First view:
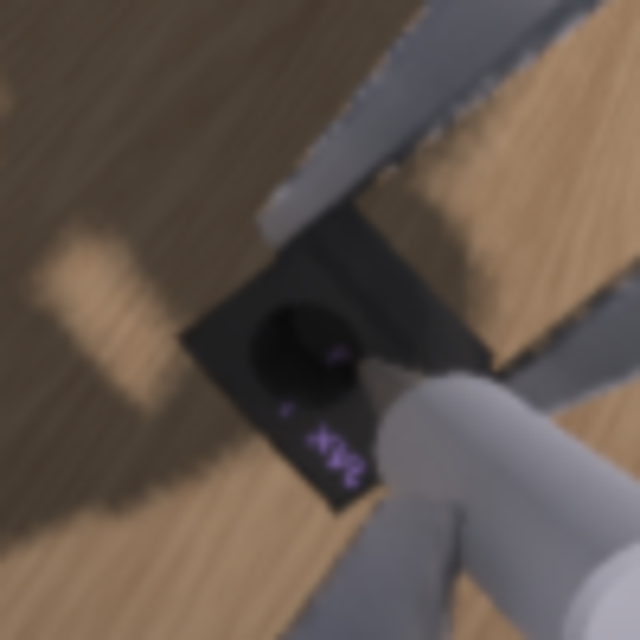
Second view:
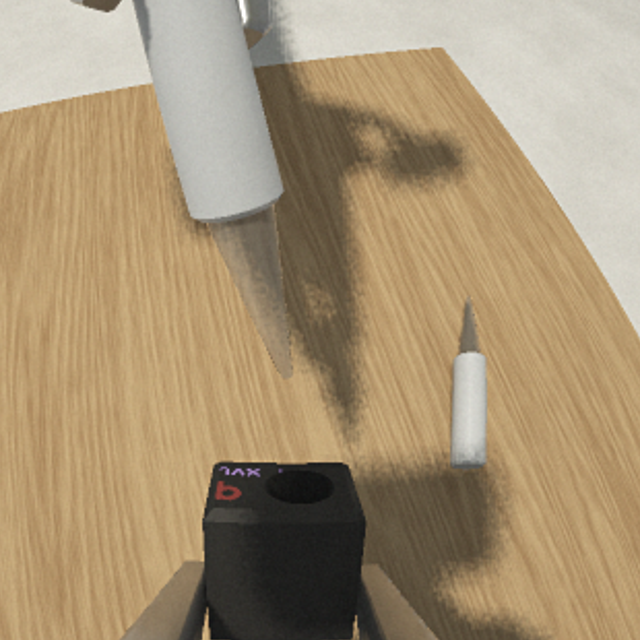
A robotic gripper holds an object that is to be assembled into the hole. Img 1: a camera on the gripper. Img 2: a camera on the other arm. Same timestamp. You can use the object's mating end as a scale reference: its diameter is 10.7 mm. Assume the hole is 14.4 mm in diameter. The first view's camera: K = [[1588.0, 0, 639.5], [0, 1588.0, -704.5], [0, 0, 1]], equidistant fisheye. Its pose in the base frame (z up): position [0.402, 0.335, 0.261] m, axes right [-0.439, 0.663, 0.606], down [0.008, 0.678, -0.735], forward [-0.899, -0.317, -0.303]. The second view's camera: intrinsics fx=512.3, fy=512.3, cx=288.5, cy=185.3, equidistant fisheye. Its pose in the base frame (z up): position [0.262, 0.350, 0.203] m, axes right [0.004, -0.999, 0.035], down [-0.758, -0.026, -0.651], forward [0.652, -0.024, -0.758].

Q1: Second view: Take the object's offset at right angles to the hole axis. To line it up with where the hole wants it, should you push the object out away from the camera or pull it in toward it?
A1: Push out
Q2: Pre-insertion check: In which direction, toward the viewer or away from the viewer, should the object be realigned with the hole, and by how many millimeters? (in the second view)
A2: Away from the viewer, 12.7 mm
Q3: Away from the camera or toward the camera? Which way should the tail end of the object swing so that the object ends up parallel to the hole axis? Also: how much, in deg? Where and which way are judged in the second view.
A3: 16° away
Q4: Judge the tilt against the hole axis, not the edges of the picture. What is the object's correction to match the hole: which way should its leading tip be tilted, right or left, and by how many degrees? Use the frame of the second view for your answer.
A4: Left, 15 degrees
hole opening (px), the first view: [306, 356]
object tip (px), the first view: [368, 367]
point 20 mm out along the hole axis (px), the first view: [275, 389]
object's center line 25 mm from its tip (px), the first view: [435, 430]
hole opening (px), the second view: [299, 486]
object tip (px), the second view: [287, 375]
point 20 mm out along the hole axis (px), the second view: [303, 400]
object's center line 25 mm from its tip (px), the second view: [247, 239]
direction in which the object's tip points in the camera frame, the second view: [0.24, 0.95, 0.22]
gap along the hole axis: 29.5 mm
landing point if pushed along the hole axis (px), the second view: [283, 518]
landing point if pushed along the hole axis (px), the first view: [401, 320]
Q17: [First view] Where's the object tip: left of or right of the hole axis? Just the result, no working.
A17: right
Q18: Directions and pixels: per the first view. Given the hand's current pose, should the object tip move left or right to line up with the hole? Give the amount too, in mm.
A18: 11.7 mm left
